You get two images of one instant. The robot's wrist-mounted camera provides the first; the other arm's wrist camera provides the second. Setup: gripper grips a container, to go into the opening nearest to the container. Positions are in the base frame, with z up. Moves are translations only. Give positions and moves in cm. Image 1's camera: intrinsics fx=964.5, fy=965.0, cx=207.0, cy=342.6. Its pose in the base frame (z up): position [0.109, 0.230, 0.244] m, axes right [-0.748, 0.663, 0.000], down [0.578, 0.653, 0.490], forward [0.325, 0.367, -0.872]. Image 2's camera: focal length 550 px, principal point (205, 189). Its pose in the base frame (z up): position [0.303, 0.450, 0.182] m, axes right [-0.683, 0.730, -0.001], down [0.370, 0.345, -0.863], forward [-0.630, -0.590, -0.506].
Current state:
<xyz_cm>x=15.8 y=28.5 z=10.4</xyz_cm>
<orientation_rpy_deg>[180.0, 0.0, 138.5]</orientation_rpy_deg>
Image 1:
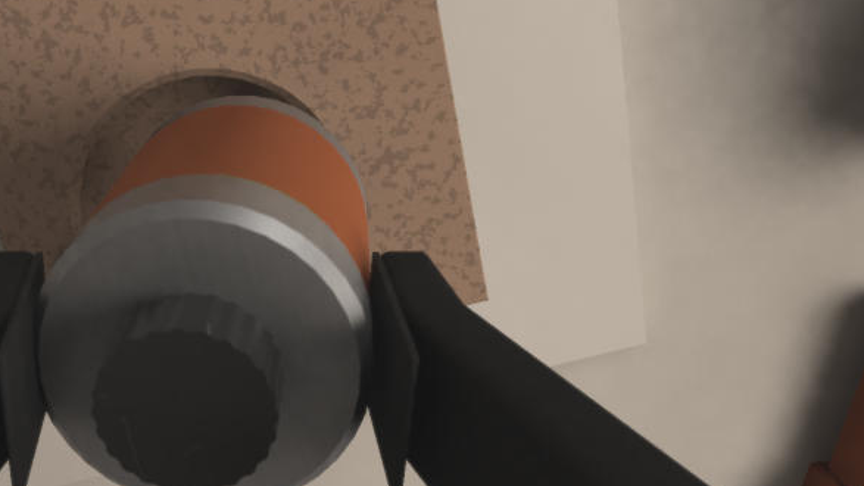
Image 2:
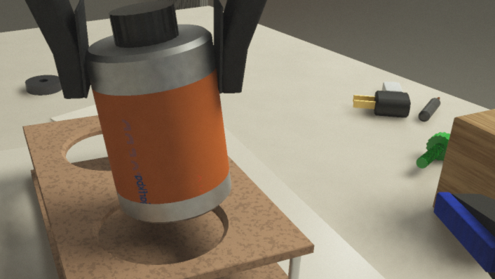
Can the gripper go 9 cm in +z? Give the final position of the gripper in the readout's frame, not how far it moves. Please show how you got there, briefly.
Now at x=15.8 y=28.5 z=10.4
Move by x=0.0 y=0.0 z=9.0
x: 15.8 + 0.0 = 15.8
y: 28.5 + 0.0 = 28.5
z: 10.4 + 9.0 = 19.4
Answer: x=15.8 y=28.5 z=19.4
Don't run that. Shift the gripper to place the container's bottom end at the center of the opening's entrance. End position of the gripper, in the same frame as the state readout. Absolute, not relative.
x=16.6 y=28.2 z=9.2
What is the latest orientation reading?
[180.0, 0.0, 138.5]
